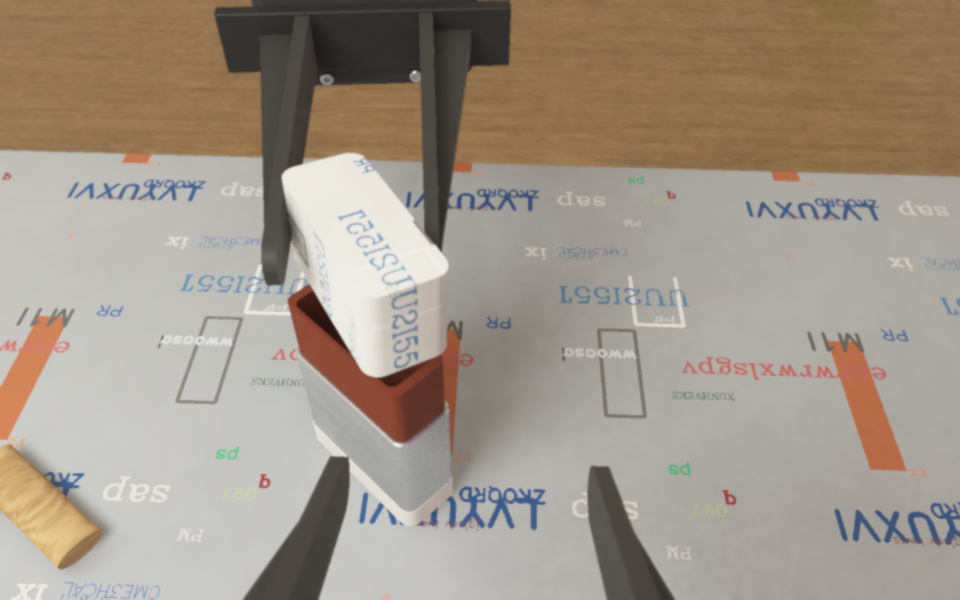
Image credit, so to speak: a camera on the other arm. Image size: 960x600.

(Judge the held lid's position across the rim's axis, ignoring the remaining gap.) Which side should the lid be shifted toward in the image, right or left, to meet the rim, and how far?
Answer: Left, 2.4 mm
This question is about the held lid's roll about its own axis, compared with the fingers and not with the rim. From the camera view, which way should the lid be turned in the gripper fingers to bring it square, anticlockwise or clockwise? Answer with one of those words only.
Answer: clockwise
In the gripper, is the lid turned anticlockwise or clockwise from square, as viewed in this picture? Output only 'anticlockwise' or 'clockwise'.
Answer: anticlockwise
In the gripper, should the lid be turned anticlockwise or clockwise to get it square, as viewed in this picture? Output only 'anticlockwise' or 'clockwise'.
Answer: clockwise
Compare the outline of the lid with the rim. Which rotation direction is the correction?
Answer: Counterclockwise
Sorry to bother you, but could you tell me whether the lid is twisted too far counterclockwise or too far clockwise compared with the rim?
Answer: Clockwise
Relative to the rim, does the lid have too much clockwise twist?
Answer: Yes.
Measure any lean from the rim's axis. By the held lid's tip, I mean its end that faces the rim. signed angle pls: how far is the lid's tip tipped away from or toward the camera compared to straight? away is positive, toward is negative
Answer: -3°
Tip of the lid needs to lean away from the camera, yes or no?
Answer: Yes
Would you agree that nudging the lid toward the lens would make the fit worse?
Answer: Yes
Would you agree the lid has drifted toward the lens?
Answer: Yes
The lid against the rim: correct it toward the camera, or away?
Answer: away
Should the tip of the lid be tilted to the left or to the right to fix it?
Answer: The tip should be tilted to the right.
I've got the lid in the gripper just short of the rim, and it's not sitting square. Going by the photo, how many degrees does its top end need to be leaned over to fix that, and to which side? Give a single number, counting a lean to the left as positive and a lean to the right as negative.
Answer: 3°
